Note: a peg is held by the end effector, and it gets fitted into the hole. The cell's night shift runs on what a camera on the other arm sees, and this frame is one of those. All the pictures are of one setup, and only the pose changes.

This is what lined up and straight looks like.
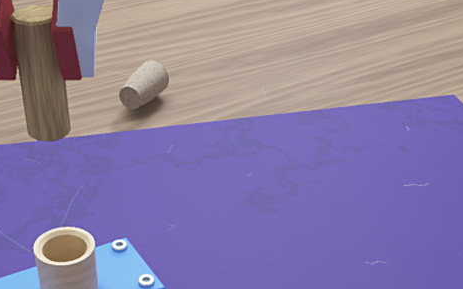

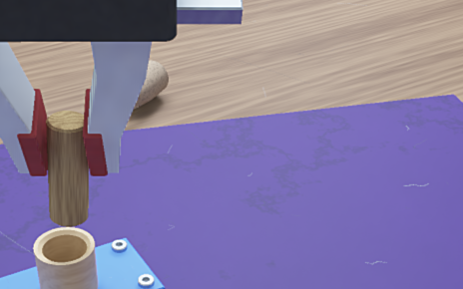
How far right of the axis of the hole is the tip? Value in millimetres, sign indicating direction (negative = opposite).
+3.1
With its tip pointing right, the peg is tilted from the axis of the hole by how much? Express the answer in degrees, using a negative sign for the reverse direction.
-4.8
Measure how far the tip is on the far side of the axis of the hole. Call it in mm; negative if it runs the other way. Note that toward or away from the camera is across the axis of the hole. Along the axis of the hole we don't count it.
+1.4

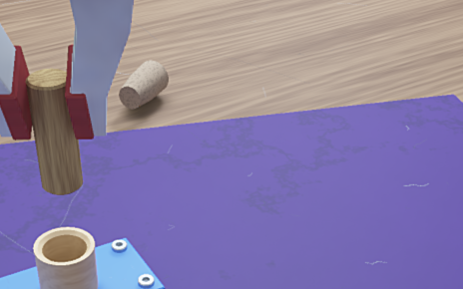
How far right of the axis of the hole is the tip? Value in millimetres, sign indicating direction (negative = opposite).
+2.2
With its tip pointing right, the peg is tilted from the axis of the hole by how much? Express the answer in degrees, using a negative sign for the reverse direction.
+0.6
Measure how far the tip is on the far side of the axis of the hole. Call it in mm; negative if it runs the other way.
-4.4

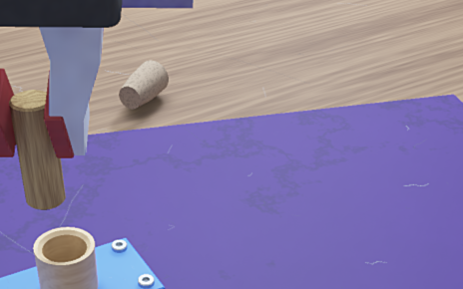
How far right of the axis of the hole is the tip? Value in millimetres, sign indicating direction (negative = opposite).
-4.3
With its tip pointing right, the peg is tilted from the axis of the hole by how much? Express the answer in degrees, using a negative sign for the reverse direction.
+0.4
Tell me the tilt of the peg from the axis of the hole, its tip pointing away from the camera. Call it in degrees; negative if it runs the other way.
-0.1
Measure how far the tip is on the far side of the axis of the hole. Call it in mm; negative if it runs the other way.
+2.5

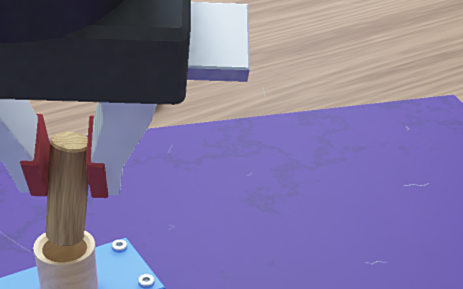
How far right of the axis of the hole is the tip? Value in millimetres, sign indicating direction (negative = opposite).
+0.7
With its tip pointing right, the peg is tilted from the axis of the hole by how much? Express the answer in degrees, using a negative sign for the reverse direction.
-8.8
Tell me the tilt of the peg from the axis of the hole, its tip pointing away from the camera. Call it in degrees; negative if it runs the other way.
-1.0
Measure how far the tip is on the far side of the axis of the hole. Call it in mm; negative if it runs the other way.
-1.0

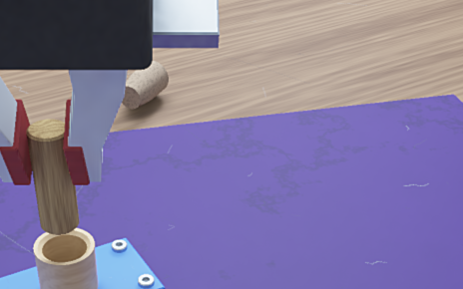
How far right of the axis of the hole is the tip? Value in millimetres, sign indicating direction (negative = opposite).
-0.5
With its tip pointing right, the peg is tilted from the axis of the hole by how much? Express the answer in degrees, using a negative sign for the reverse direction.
0.0
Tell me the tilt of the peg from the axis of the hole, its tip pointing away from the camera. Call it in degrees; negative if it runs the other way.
+0.2
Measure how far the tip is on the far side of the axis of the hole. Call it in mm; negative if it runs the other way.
+0.4

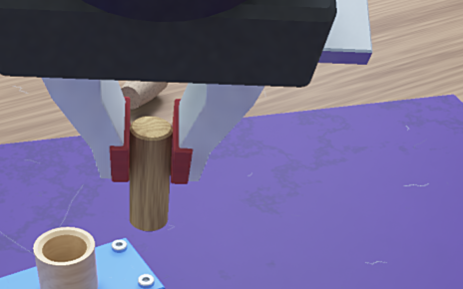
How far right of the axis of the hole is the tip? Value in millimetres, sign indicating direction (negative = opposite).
+31.7
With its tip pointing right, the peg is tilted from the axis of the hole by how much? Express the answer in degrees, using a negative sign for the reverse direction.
-2.7
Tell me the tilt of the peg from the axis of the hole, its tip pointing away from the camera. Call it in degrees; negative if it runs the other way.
+3.1

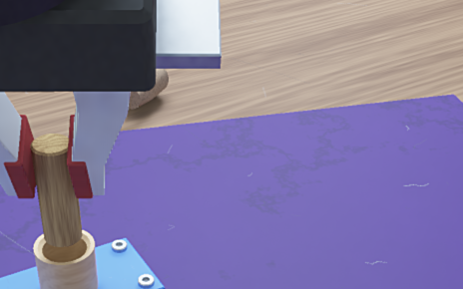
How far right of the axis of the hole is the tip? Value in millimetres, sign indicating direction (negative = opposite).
+0.2
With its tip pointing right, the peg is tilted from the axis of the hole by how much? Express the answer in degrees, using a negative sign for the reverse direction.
0.0
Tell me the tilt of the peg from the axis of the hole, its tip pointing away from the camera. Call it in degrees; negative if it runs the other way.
0.0
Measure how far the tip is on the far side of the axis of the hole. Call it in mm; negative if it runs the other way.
-0.2
